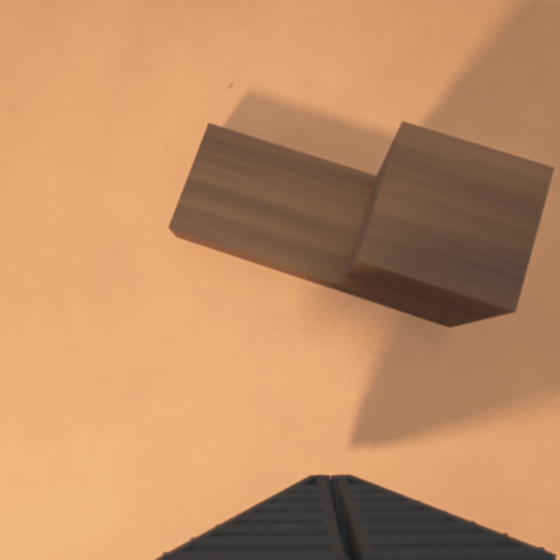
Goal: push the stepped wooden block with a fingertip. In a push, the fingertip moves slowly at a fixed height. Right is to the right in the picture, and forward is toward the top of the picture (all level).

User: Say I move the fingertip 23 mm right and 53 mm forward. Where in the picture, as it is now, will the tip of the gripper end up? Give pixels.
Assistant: [418, 275]

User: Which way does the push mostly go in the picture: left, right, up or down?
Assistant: up

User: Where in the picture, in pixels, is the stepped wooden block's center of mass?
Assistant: [383, 229]

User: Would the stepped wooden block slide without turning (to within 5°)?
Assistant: No

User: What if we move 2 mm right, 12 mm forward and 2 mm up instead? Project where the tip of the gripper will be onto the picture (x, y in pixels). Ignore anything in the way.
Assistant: [340, 439]
